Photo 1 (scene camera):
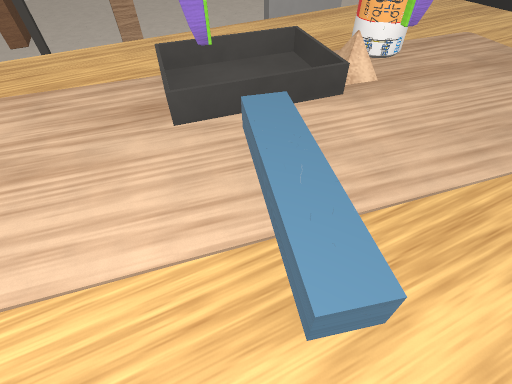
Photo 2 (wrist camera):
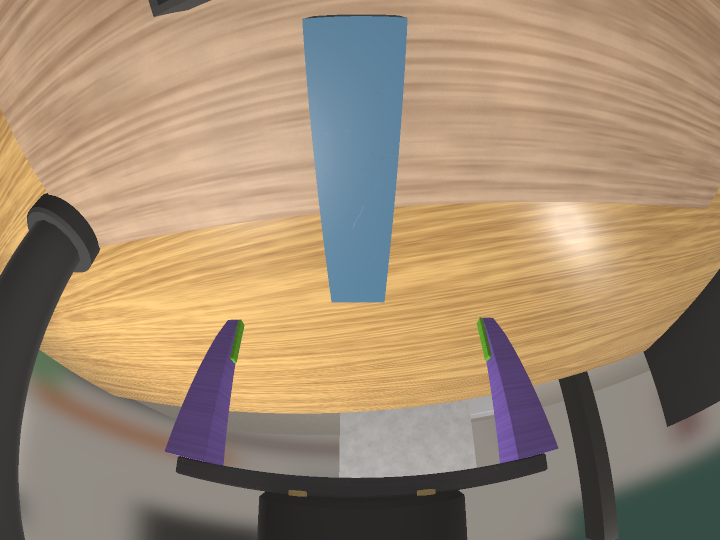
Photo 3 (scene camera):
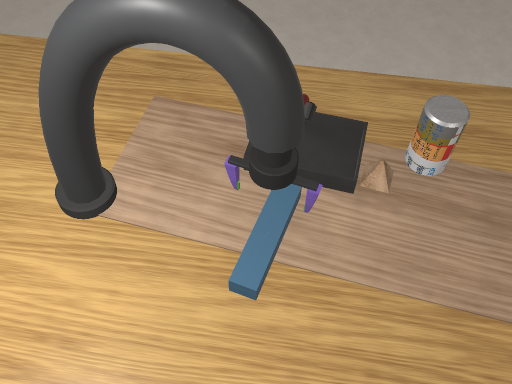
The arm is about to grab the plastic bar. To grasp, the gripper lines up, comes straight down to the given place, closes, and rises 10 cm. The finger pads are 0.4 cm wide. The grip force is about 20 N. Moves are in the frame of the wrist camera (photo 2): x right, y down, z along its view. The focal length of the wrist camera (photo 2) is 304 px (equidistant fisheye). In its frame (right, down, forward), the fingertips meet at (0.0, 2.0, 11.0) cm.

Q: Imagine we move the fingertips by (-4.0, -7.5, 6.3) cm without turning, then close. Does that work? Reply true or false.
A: false
